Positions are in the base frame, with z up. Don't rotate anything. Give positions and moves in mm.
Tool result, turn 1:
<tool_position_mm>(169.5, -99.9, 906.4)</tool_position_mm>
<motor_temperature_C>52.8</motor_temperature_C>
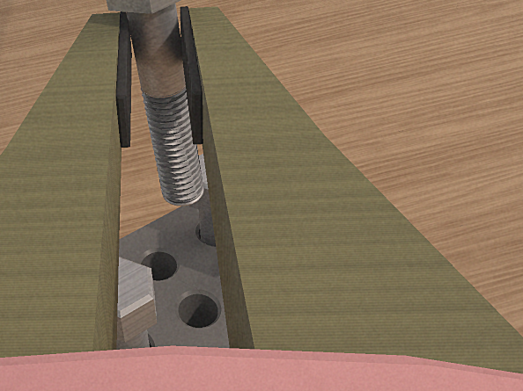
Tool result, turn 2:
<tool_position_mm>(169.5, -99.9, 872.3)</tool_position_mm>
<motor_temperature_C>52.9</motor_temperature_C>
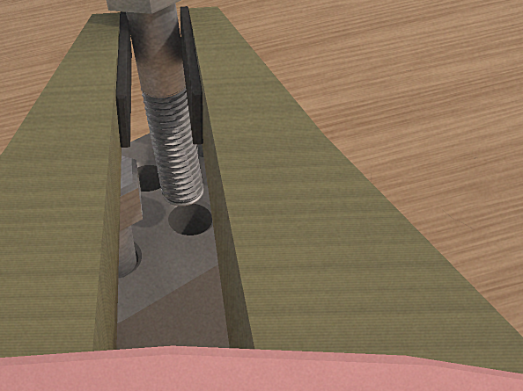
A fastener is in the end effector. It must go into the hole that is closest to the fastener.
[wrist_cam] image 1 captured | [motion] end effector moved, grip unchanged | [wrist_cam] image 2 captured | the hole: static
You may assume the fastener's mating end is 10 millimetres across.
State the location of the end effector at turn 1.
(169.5, -99.9, 906.4)
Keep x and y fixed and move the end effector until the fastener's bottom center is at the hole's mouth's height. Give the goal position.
(169.5, -99.9, 861.5)
